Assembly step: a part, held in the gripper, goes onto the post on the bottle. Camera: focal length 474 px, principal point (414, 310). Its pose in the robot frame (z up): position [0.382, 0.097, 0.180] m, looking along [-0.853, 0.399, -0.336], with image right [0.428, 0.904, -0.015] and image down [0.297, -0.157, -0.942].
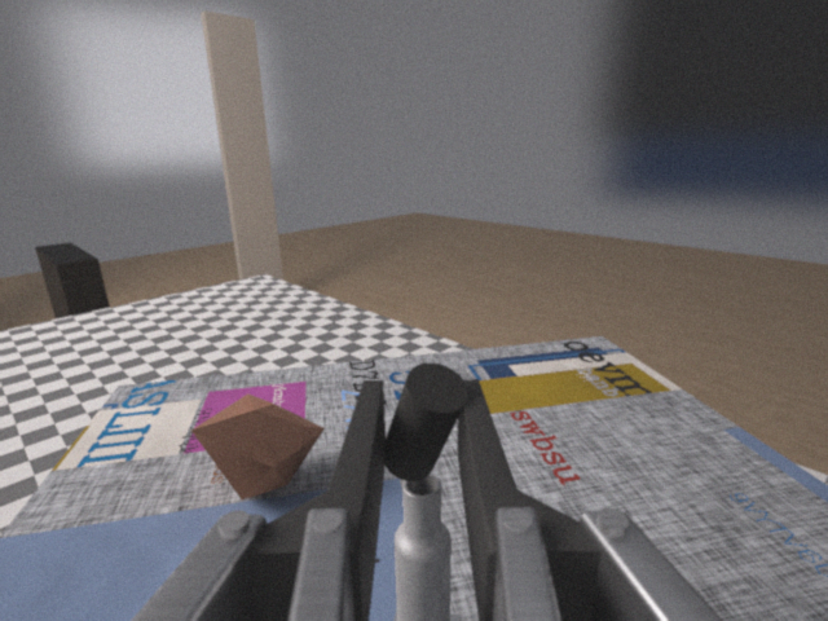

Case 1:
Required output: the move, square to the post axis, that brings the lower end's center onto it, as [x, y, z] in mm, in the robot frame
[2.6, 3.0, 0.0]
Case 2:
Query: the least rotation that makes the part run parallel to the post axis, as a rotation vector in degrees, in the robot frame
[5, -24, 0]
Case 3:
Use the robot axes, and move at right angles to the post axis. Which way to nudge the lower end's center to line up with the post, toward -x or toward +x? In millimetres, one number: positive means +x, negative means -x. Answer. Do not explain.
3
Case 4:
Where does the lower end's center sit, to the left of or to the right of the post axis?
Left
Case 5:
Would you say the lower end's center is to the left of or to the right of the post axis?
Left
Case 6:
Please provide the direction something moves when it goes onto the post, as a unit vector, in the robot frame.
[0.00, 0.00, -1.00]
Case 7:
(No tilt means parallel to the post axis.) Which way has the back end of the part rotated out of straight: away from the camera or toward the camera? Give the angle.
Toward the camera, 21°
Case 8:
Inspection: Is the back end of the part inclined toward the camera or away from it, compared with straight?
The back end is inclined 21° toward the camera.
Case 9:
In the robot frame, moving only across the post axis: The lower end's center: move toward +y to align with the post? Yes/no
Yes
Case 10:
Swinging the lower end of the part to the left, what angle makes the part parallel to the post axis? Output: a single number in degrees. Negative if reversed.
-14
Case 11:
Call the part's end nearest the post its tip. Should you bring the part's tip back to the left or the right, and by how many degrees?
The right, 14°
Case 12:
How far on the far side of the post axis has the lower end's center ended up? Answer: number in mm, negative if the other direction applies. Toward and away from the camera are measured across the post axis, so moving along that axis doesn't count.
1
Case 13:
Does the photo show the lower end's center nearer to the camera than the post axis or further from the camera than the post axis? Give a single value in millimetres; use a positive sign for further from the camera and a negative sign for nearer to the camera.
1
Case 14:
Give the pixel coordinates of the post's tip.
(422, 484)
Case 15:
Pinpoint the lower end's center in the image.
(408, 456)
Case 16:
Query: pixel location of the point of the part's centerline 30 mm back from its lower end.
(436, 388)
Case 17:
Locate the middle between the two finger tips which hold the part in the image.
(421, 418)
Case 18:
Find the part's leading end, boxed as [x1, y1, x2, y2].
[381, 433, 434, 482]
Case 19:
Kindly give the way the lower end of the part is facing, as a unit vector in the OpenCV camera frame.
[-0.24, 0.74, 0.62]
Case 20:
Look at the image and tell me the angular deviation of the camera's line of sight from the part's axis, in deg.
35 degrees
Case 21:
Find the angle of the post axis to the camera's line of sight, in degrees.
50 degrees
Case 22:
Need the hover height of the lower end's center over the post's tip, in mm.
9 mm
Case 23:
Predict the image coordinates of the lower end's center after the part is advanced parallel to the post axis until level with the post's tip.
(408, 481)
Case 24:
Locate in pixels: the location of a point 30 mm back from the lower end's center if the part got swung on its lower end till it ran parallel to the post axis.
(406, 360)
